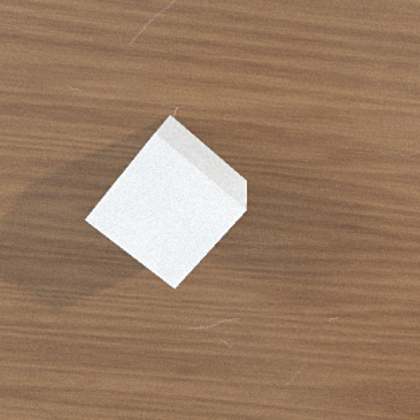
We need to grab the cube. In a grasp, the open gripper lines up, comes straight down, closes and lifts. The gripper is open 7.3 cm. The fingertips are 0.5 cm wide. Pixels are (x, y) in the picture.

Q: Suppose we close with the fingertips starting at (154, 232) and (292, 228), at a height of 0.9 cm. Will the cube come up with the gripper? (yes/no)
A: no
